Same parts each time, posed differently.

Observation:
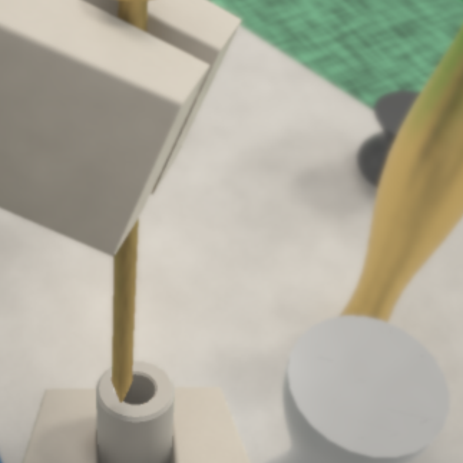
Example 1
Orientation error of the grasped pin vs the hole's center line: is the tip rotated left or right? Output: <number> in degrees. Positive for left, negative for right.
1.3
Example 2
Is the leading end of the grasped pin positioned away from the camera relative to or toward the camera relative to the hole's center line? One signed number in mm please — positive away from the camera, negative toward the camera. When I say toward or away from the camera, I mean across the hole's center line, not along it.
-2.8
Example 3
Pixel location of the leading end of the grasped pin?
(121, 401)

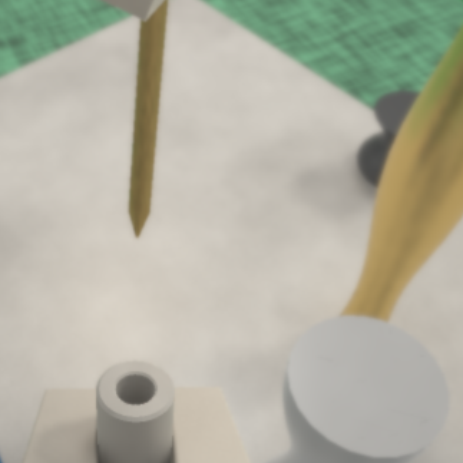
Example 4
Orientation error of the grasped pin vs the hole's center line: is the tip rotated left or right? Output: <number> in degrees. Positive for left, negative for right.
2.7
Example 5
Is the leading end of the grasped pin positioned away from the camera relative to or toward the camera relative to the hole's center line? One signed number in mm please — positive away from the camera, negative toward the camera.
4.4
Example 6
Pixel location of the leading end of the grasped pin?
(137, 237)

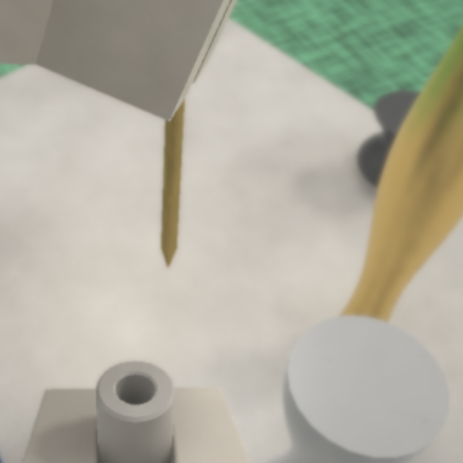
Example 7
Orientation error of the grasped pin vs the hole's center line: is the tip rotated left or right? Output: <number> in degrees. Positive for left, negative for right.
-0.2
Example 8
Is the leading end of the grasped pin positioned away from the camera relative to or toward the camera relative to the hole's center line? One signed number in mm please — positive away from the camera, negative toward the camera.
20.9
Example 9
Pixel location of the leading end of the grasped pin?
(168, 267)

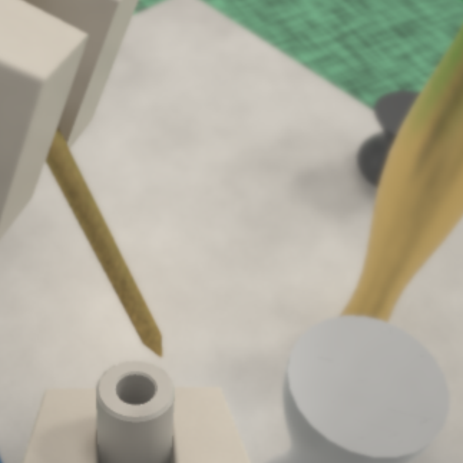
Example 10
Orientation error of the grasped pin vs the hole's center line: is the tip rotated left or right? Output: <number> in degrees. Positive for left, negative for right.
-19.3
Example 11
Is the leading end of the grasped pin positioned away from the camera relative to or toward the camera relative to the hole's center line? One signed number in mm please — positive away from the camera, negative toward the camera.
-0.8
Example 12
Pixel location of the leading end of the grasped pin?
(161, 356)

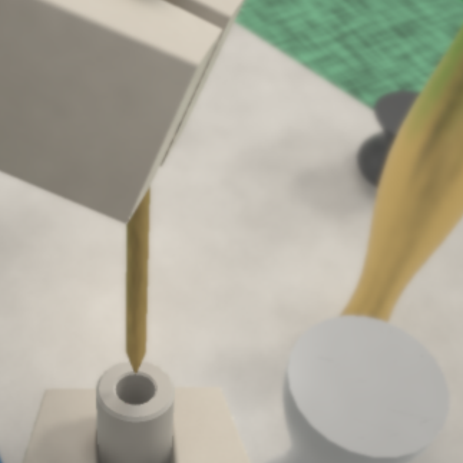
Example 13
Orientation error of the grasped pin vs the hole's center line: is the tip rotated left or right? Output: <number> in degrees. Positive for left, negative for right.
0.0
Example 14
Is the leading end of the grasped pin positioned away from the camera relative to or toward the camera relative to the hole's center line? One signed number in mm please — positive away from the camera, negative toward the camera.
0.0
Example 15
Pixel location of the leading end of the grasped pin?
(135, 372)
